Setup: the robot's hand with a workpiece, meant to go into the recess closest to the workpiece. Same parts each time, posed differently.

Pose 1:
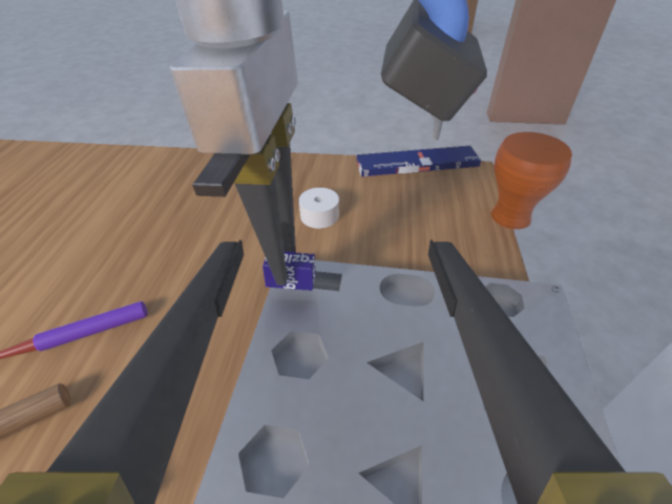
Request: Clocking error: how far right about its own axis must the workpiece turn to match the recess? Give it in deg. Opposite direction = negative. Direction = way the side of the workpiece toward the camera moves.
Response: -3

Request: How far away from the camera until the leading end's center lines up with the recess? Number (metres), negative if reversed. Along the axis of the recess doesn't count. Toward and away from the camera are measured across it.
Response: 0.0073

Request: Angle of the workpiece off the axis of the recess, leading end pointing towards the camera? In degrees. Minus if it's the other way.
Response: 3

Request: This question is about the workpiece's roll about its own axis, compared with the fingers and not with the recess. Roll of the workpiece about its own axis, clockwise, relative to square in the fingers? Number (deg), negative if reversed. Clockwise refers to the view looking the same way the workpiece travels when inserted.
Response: -3

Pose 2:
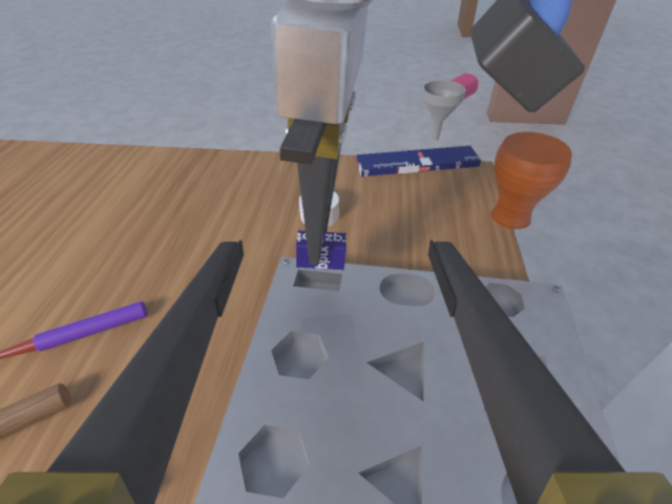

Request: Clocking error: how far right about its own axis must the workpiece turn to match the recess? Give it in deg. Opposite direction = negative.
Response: -8

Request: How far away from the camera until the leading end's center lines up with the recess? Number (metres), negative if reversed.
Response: 0.0028

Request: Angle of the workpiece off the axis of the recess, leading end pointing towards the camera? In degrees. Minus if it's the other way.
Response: -1

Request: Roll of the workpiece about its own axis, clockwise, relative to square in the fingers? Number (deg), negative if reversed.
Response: -8

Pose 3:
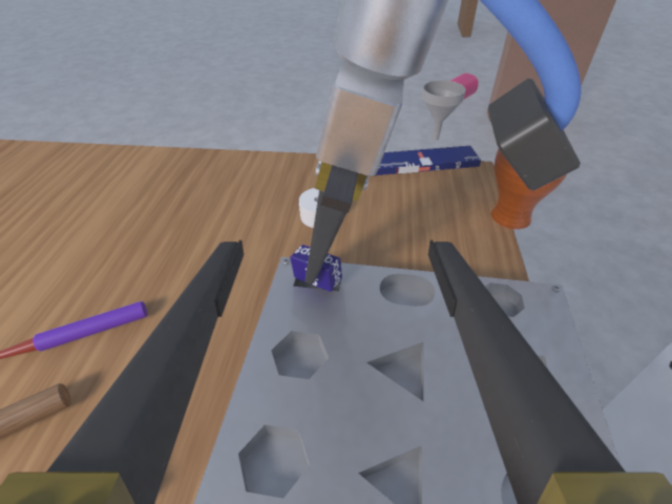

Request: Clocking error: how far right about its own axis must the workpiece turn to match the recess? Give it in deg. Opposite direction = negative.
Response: 23

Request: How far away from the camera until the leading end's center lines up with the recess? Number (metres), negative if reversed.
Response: 0.0000

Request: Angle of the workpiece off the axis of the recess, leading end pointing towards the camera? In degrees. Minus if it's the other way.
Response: 4

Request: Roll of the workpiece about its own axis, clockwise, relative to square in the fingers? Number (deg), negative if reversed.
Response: 23

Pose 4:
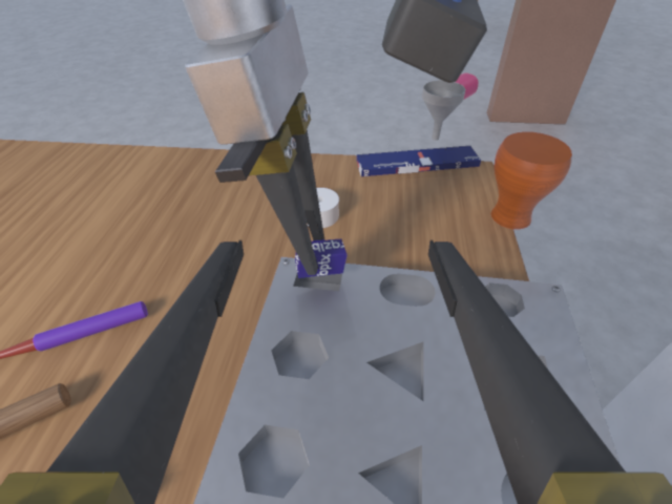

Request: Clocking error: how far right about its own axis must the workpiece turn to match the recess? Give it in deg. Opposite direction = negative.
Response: -22

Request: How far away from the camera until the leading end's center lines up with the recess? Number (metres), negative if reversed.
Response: -0.0023

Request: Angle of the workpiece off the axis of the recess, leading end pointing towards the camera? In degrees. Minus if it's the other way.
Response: -3

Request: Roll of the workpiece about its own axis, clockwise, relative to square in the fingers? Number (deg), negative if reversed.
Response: -22

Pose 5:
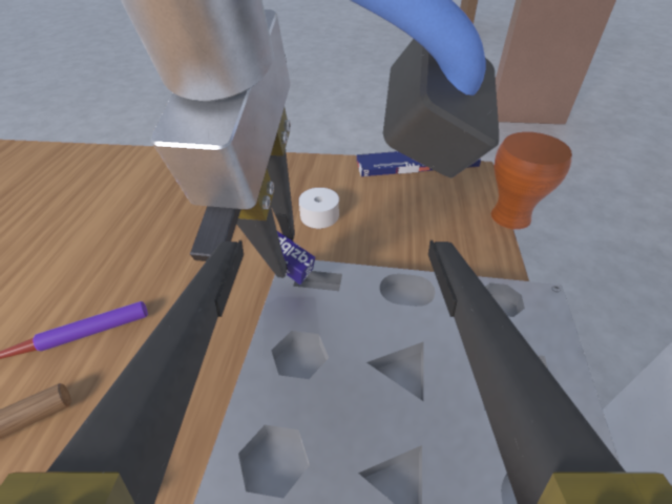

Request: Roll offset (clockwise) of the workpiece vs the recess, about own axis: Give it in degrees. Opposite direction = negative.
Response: 25

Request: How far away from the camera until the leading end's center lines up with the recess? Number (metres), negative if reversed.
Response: -0.0056

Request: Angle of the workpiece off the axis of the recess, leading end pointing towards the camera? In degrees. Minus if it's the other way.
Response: -20

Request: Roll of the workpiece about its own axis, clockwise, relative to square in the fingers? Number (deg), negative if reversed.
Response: 26

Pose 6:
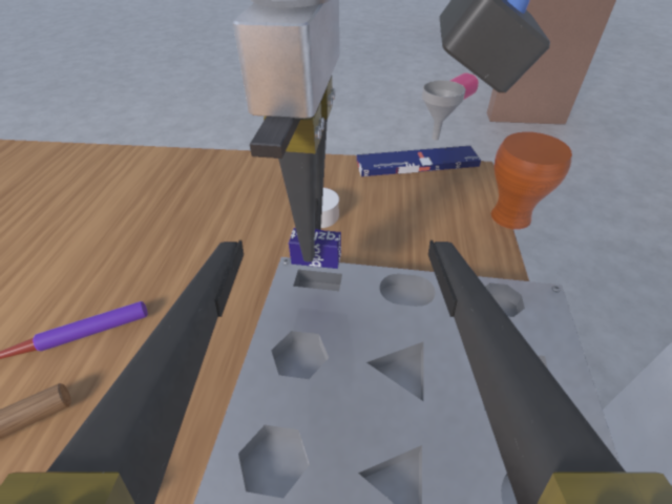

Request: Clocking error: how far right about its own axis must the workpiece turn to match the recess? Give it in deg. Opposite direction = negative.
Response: 0

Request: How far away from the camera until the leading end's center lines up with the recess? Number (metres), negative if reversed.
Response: 0.0000

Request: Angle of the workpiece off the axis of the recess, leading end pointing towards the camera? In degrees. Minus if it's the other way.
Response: 0

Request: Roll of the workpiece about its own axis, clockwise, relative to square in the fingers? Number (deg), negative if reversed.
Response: 0

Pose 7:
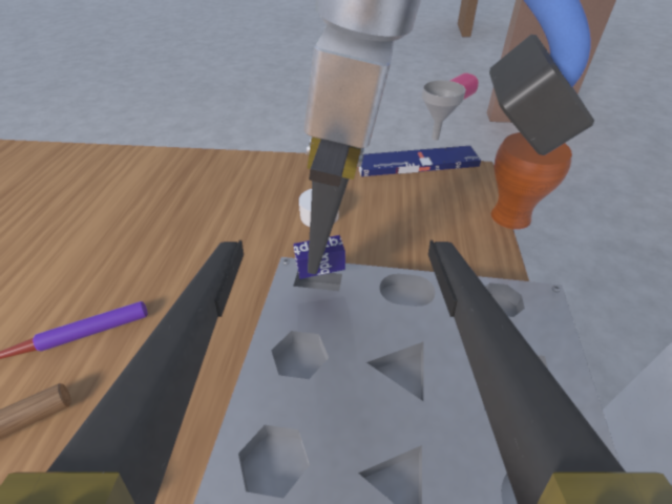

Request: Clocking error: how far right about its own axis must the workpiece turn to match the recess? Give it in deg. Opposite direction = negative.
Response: -22

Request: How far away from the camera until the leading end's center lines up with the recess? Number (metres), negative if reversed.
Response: 0.0008

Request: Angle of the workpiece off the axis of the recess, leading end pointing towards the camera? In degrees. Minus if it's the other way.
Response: -5

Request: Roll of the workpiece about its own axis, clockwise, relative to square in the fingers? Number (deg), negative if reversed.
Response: -22

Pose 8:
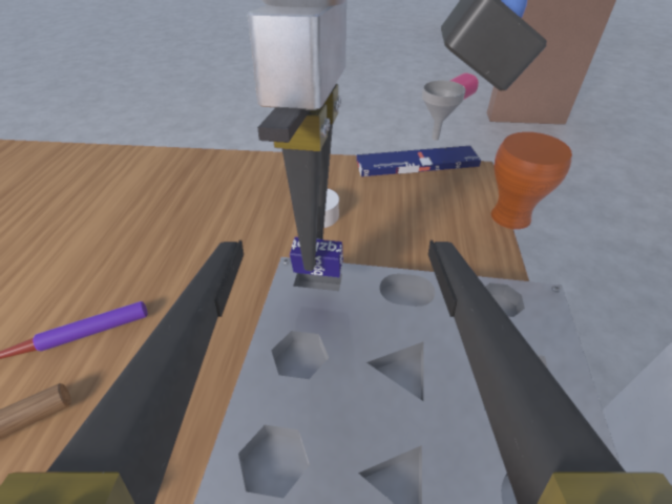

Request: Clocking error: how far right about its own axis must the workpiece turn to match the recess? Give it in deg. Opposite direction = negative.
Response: 1

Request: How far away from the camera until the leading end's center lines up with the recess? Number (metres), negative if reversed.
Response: 0.0035

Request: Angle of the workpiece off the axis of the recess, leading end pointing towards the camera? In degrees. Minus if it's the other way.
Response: -7

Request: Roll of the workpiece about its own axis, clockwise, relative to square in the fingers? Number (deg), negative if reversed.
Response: 0
